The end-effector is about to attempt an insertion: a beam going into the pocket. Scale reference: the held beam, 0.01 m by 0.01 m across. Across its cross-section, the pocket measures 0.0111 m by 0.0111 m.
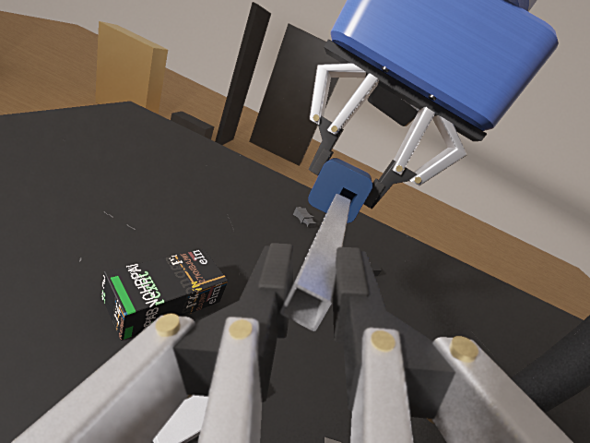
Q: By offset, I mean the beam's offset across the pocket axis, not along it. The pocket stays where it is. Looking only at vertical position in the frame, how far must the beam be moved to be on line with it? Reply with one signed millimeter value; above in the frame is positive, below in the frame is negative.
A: -1 mm
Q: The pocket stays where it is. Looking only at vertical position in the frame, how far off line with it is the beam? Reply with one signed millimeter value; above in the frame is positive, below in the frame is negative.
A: +1 mm
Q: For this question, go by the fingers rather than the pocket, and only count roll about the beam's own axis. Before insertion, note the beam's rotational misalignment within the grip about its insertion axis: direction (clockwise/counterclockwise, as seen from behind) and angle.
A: Clockwise, 22°
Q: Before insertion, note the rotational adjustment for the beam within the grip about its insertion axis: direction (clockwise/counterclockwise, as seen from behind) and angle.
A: Counterclockwise, 22°
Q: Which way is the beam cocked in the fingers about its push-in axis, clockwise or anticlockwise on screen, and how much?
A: clockwise, 22°
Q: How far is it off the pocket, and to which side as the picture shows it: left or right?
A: 3 mm to the left
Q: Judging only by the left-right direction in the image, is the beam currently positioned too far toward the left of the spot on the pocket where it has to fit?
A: Yes
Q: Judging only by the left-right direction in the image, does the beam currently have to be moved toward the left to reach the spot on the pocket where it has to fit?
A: No
